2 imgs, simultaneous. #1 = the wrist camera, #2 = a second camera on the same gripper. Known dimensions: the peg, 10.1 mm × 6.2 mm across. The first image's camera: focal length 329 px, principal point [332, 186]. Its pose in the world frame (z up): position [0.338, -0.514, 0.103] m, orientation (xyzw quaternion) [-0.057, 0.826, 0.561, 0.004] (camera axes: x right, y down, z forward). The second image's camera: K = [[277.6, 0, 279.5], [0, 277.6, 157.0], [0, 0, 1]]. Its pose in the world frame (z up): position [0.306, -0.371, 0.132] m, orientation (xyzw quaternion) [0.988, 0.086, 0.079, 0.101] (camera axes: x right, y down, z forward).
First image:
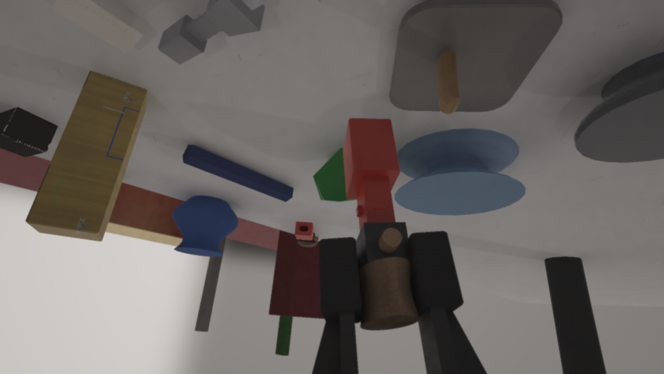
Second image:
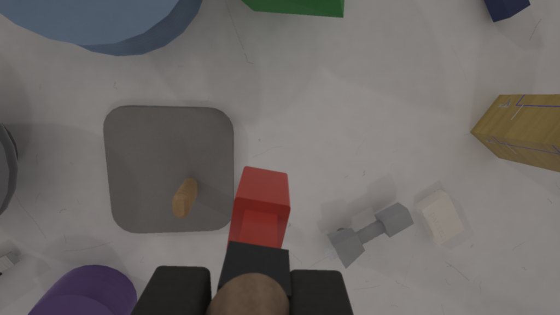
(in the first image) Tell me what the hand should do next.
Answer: Swing the grasped cover's tail end 8° to the left and 7° away from the viewer, pivoting on its leading end. Twist it 9° anticlockwise, as seen from its tail end. Shift the grasped cover 3.12 cm to the right and 0.32 cm toward the viewer. Then slide it straight on.
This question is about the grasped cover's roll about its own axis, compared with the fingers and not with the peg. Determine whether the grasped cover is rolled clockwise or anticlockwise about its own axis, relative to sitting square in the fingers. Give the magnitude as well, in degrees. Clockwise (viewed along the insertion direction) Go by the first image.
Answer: clockwise, 9°
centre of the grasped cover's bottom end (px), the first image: [365, 135]
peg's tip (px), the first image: [450, 108]
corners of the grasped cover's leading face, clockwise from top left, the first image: [348, 117], [391, 118], [380, 151], [342, 150]
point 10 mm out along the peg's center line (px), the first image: [451, 132]
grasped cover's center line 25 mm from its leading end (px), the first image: [372, 191]
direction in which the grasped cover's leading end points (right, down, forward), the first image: [-0.04, -0.86, 0.51]
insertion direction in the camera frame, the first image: [0.07, -0.93, 0.37]
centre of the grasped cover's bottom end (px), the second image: [261, 193]
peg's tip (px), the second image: [180, 207]
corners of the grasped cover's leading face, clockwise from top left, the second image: [244, 165], [288, 173], [277, 220], [236, 213]
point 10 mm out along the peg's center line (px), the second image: [173, 218]
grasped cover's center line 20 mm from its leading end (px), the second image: [258, 225]
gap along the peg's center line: 0.76 cm
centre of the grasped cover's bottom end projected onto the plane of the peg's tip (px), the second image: [260, 187]
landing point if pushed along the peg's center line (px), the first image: [366, 118]
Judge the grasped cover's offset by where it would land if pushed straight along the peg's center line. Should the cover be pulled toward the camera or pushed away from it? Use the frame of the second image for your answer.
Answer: pushed
